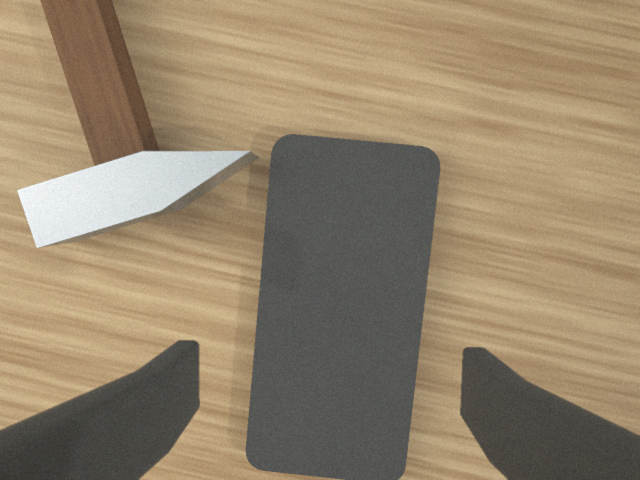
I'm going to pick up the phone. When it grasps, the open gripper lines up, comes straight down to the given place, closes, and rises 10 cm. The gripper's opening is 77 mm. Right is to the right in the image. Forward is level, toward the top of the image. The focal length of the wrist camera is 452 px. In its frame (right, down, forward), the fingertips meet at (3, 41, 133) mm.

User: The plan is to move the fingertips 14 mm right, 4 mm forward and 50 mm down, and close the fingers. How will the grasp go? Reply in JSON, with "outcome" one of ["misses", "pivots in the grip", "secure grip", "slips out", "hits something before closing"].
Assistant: {"outcome": "misses"}

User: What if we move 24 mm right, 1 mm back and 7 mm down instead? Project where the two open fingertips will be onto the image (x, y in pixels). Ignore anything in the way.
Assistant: (284, 370) and (535, 377)
